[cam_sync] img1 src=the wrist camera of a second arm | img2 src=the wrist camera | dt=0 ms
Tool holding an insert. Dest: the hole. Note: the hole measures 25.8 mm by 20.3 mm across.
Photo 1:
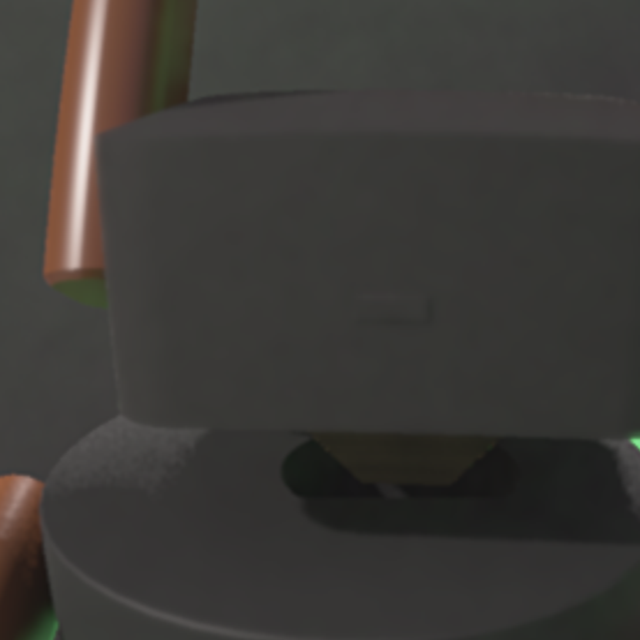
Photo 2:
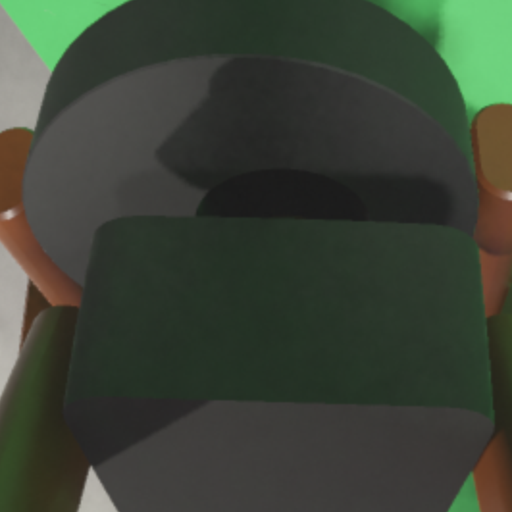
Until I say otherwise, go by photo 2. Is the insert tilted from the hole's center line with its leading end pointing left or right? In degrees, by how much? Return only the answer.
1° right
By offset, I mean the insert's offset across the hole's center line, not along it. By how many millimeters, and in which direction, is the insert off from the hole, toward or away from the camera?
2 mm away from the camera
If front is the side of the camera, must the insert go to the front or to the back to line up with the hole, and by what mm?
To the front, 2 mm.
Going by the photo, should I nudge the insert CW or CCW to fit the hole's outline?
Nudge it 5° CCW.
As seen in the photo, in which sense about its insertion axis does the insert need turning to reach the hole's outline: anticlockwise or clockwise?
anticlockwise
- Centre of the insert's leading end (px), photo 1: [407, 471]
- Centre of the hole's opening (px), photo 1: [400, 467]
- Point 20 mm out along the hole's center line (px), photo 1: [403, 286]
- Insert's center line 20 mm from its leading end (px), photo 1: [407, 286]
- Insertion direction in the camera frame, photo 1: [0.00, 0.88, 0.48]
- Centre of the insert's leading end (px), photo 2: [288, 237]
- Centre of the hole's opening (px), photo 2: [282, 225]
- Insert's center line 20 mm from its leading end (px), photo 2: [283, 356]
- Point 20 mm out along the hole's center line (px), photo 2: [278, 344]
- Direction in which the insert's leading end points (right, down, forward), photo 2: [0.03, -0.89, 0.45]
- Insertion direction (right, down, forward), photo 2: [0.02, -0.89, 0.46]
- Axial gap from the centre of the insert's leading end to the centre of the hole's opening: 1 mm
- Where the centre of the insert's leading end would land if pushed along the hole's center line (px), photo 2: [288, 234]
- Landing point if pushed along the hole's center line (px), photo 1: [407, 476]
